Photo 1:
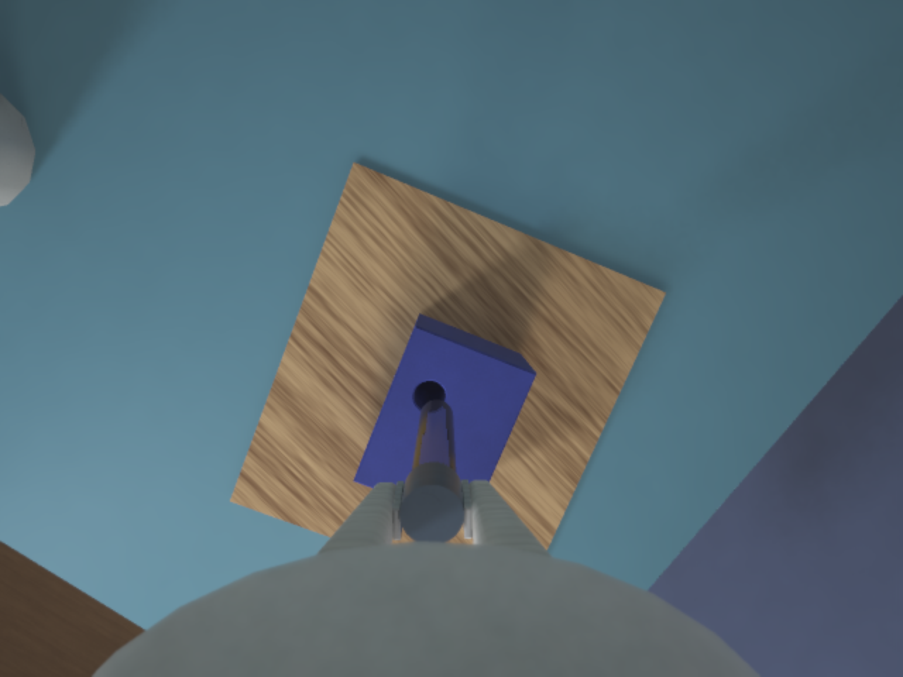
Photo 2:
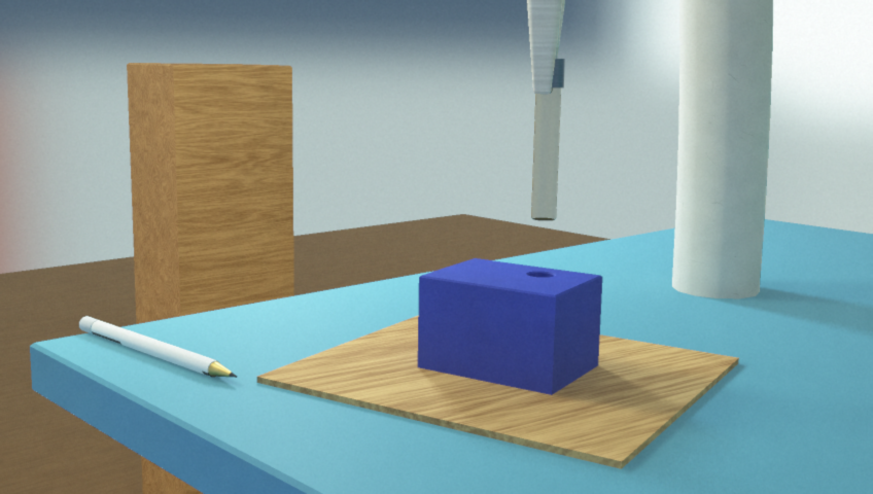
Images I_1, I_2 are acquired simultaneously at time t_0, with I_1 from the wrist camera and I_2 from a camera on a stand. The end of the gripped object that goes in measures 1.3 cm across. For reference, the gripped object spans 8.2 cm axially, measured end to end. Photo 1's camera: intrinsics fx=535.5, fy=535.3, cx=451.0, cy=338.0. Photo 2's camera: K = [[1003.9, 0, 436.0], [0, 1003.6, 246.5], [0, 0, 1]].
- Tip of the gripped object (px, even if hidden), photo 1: [436, 415]
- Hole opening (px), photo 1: [429, 396]
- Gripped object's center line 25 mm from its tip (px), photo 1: [435, 436]
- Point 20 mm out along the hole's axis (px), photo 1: [428, 409]
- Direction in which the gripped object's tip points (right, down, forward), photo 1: [-0.01, -0.15, 0.99]
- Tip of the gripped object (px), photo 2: [543, 219]
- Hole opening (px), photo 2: [541, 274]
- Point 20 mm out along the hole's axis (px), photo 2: [542, 237]
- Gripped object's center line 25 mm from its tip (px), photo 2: [545, 171]
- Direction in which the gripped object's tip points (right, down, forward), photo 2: [-0.02, 0.98, 0.17]
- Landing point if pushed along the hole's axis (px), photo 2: [541, 275]
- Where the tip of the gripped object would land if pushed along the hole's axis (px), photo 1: [437, 395]
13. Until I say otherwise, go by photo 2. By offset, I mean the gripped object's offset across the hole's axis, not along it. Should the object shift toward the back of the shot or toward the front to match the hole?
Toward the back
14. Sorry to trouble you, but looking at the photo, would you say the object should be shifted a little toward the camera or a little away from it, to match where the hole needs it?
away
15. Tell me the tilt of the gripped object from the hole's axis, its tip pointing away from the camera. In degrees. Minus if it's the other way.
-1
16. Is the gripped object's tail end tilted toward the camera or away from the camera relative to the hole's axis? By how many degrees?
1 degree away
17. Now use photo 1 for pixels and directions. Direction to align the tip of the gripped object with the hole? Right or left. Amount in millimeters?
3.3 mm left
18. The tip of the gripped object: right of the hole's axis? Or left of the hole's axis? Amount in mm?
3.3 mm right
